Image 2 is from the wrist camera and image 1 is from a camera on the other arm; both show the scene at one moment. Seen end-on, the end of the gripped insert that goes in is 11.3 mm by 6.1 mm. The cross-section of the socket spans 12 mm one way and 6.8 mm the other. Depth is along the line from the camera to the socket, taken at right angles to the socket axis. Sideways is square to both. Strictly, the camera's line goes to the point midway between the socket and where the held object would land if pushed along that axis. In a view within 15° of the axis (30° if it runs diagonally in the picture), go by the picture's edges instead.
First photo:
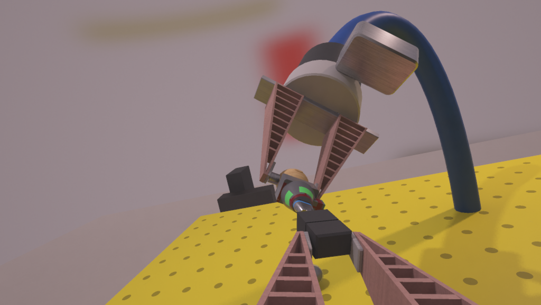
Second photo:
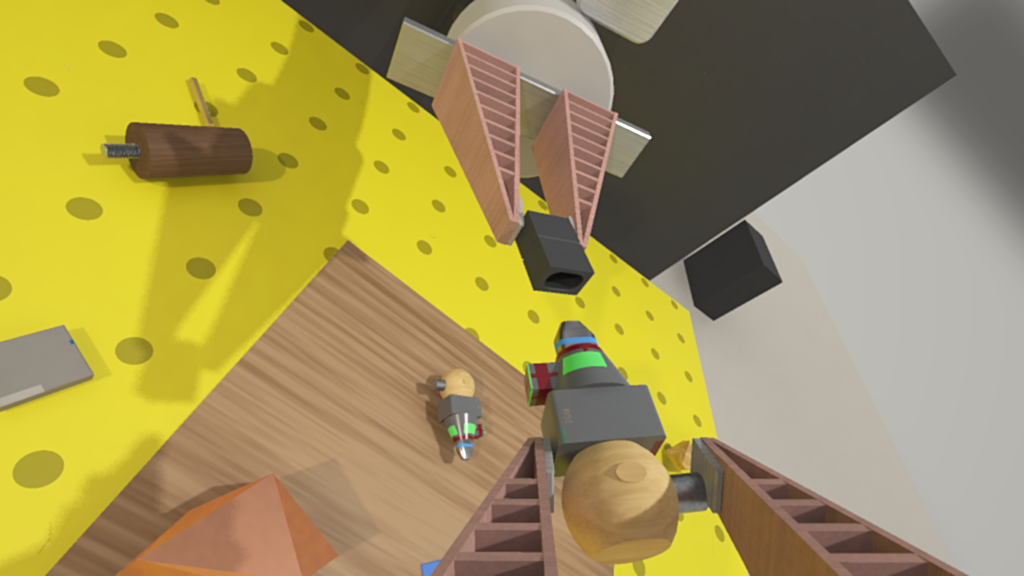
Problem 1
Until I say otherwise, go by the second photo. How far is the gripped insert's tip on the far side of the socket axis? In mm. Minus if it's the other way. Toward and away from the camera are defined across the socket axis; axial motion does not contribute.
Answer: +0.2
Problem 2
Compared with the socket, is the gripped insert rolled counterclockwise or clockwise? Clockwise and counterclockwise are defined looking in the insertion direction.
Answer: Counterclockwise
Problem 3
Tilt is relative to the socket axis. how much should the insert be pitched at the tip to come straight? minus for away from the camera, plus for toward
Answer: +7°
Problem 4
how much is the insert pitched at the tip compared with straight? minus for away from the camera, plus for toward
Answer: -7°
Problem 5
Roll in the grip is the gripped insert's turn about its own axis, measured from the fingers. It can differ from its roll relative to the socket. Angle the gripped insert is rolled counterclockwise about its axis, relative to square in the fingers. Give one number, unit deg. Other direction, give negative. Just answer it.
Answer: -6
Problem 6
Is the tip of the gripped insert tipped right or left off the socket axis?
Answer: Right
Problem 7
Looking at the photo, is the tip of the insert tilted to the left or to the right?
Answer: To the right.
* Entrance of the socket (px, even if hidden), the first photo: x=312, y=220
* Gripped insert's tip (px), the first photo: x=305, y=213
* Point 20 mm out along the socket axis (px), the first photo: x=298, y=205
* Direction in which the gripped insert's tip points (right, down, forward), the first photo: [0.07, 0.20, -0.98]
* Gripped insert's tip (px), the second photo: x=570, y=324
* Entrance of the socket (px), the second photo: x=564, y=281
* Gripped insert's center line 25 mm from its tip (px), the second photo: x=592, y=405
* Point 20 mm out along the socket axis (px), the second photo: x=588, y=339
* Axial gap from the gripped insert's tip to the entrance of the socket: 13.7 mm
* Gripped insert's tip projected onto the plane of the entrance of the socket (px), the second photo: x=554, y=286
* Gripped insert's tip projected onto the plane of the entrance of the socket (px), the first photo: x=315, y=224
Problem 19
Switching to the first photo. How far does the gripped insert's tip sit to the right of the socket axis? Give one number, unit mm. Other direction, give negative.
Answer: +0.1
